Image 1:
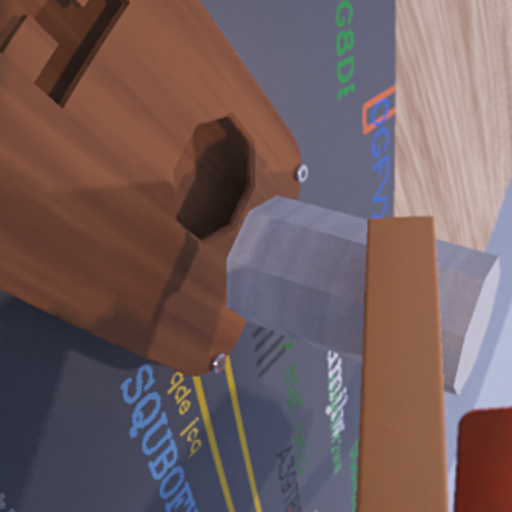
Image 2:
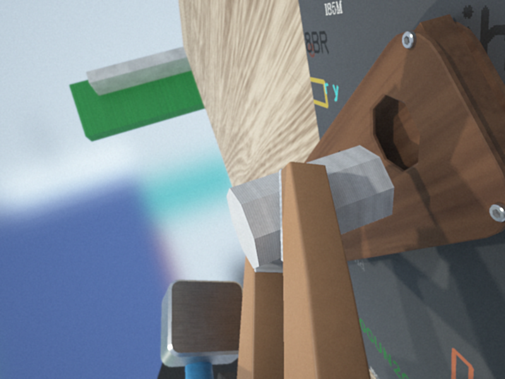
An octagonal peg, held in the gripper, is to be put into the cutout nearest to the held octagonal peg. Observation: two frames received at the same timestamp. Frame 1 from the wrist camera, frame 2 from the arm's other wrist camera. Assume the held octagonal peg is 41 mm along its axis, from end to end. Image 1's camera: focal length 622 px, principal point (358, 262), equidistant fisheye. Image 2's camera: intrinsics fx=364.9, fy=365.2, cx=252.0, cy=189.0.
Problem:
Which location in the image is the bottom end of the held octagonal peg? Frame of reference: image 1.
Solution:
(261, 258)
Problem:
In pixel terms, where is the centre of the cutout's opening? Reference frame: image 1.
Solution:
(217, 179)
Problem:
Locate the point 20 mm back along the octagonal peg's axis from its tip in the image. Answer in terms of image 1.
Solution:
(360, 290)
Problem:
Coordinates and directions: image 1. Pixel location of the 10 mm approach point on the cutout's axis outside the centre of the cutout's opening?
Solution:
(258, 188)
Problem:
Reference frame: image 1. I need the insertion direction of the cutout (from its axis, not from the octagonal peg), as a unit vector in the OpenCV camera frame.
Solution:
[-0.89, -0.24, 0.39]
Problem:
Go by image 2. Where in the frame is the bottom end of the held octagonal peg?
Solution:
(368, 183)
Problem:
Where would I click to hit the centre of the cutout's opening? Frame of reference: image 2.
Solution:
(392, 134)
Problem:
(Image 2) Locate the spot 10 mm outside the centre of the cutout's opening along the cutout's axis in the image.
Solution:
(364, 143)
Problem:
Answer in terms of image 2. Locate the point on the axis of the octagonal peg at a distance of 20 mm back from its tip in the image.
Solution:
(310, 204)
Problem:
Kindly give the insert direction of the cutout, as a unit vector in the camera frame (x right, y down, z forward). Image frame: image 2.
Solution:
[0.93, -0.32, 0.17]
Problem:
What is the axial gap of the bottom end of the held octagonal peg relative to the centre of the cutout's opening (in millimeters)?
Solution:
15.6 mm
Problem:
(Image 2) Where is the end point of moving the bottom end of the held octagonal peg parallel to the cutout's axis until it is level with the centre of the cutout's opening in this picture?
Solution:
(412, 167)
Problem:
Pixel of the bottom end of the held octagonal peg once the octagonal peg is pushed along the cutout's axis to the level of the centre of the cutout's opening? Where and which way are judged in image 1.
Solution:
(197, 240)
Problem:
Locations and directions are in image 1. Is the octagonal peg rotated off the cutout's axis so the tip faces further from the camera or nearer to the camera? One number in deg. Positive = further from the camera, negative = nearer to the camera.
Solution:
-4
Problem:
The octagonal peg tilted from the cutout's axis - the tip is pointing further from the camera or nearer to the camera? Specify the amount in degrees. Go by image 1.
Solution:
nearer, 4 degrees
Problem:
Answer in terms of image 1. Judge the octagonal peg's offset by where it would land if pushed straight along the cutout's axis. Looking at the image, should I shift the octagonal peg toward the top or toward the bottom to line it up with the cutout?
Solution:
Shift it toward the top of the image.
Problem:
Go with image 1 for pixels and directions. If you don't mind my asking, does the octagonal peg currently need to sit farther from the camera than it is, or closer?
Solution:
farther
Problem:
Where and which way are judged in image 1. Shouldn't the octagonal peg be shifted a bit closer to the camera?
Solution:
No
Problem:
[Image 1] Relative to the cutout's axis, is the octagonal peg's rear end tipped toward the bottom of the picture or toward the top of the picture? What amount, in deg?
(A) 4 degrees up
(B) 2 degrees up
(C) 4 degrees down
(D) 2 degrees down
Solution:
D
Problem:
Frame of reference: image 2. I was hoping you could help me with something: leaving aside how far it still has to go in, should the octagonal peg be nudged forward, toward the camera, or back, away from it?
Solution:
back
